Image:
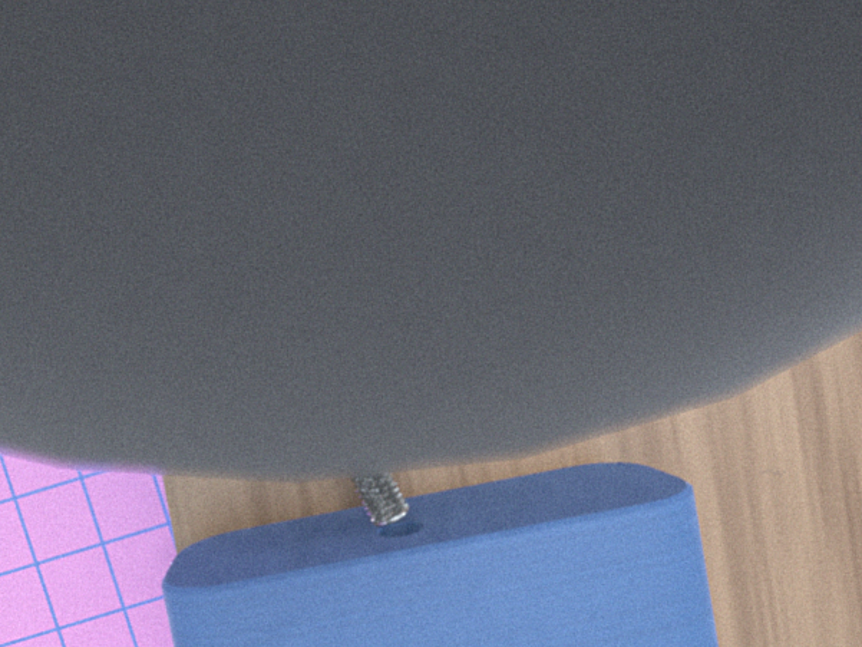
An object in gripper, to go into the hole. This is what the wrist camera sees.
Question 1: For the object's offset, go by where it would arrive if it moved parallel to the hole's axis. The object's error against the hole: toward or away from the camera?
Away
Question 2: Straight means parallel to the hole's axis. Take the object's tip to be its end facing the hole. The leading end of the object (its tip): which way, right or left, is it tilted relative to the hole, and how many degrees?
Right, 17°
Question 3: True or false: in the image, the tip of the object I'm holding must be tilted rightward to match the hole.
False
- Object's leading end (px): (391, 517)
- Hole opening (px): (399, 529)
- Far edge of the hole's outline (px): (398, 523)
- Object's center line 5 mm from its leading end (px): (376, 487)
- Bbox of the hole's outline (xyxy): [377, 522, 422, 536]
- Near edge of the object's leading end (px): (392, 522)
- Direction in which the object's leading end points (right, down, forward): [0.46, 0.89, 0.03]
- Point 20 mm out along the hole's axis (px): (374, 392)
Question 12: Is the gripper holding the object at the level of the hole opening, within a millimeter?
Yes
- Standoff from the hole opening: 0.9 mm
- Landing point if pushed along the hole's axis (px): (393, 523)
